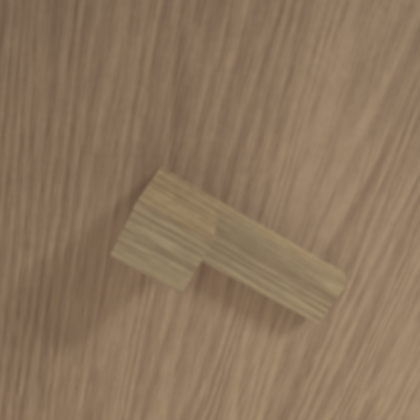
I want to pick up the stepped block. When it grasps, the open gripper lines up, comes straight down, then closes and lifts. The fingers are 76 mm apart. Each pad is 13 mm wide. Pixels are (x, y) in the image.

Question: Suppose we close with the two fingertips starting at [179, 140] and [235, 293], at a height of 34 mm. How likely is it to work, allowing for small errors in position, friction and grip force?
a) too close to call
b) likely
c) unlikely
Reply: c
